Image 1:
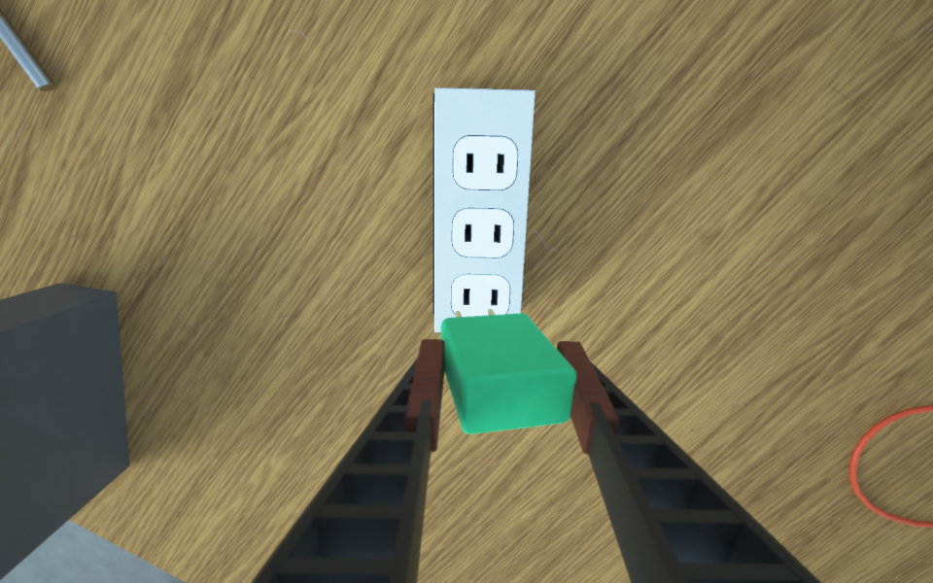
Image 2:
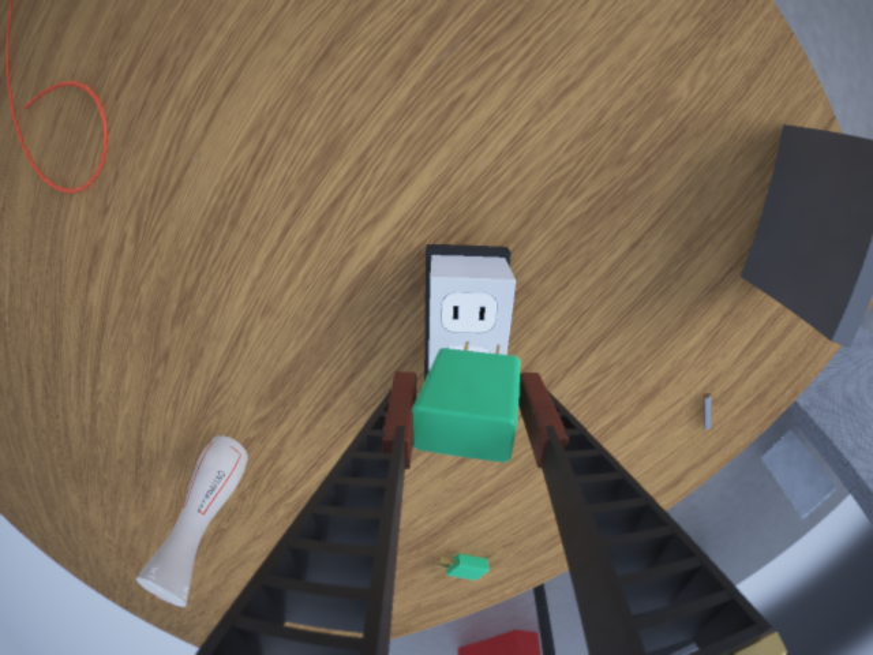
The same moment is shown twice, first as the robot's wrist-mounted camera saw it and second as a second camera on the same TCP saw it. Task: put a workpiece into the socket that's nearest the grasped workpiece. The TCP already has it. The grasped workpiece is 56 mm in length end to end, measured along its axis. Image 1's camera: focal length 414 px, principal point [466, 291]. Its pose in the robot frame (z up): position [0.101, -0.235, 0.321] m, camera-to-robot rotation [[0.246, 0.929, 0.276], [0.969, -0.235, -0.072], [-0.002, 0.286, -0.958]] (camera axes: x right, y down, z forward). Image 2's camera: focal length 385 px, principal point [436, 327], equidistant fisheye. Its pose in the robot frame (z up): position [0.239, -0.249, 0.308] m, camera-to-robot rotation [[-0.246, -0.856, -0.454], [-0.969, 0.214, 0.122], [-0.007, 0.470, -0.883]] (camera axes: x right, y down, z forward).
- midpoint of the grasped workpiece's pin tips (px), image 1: [473, 317]
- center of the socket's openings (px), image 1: [480, 297]
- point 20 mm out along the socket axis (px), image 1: [482, 311]
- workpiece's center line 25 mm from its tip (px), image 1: [489, 347]
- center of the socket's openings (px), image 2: [468, 313]
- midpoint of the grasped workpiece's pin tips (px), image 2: [482, 349]
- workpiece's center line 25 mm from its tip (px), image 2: [475, 381]
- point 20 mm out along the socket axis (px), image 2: [472, 333]
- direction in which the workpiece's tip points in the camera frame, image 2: [0.21, -0.41, 0.89]
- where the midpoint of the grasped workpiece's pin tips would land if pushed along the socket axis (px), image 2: [476, 316]
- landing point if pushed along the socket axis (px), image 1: [472, 293]
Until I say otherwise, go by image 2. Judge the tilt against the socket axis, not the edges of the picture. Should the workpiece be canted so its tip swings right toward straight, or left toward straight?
Left
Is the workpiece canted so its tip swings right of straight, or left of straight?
Right
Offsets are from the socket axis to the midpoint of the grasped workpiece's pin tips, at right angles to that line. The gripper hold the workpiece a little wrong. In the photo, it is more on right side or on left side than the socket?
Right side
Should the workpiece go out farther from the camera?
No
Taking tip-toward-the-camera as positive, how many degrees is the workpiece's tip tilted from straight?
-6 degrees
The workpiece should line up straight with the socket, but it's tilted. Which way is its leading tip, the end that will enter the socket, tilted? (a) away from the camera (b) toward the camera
a
